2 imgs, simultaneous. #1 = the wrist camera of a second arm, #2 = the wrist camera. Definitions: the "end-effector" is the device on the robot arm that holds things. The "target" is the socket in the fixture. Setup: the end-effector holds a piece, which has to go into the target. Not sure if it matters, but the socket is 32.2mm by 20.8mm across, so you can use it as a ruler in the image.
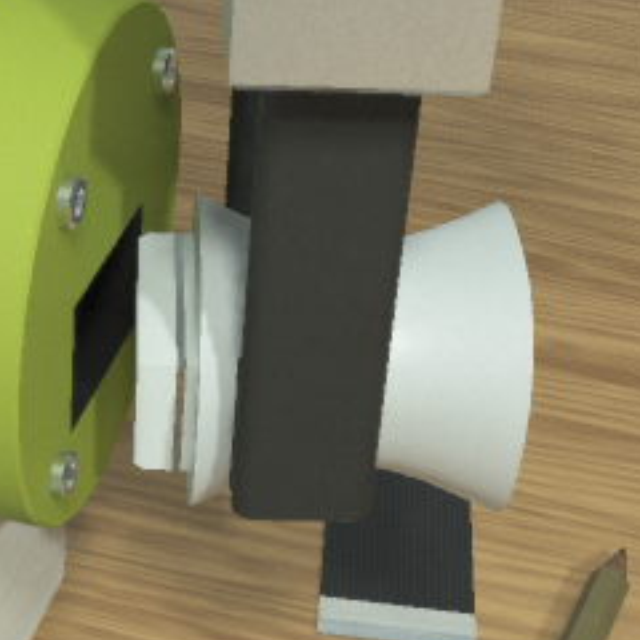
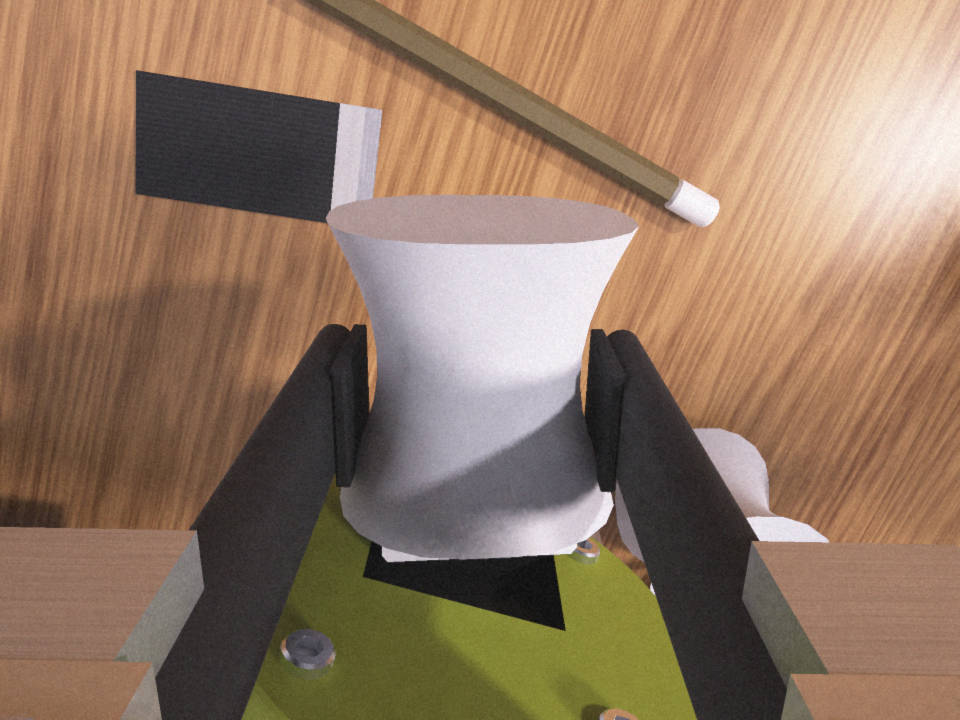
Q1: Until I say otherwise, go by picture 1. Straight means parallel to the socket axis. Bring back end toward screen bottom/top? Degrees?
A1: Toward screen bottom, 10°
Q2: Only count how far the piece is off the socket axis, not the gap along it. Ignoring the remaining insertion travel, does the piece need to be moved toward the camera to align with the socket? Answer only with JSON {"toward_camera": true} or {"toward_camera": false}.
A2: {"toward_camera": true}
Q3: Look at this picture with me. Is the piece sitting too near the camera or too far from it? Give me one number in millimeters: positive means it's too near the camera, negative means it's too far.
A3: -3 mm
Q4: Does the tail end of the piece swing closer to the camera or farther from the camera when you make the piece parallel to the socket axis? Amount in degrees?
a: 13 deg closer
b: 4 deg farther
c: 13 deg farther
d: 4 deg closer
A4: a
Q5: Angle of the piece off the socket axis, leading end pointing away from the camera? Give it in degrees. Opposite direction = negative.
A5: -13
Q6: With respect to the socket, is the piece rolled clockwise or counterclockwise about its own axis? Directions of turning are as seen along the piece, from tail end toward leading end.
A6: counterclockwise
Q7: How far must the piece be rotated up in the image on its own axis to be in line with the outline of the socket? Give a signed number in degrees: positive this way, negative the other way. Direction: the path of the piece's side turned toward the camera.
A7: 6
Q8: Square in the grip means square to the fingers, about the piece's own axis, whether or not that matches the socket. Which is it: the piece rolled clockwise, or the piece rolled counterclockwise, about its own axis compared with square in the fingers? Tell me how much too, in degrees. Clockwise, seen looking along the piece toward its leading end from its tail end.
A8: 6 deg counterclockwise
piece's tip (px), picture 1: (136, 348)
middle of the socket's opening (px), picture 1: (107, 314)
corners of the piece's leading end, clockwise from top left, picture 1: (138, 237), (137, 363), (133, 463), (135, 334)
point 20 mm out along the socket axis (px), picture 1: (243, 341)
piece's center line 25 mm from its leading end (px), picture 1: (309, 352)
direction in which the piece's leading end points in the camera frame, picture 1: [-1.00, -0.02, -0.04]
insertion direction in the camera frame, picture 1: [-0.96, -0.19, 0.20]
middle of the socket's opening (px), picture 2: (466, 564)
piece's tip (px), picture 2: (474, 525)
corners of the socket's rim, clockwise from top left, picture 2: (380, 505), (553, 553), (565, 631), (362, 576)
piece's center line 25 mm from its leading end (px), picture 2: (477, 388)
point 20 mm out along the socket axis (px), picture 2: (505, 459)
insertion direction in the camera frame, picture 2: [-0.31, 0.90, 0.31]
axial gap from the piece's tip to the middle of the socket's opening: 4 mm
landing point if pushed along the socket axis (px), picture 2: (467, 547)
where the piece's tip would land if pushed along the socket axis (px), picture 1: (106, 342)
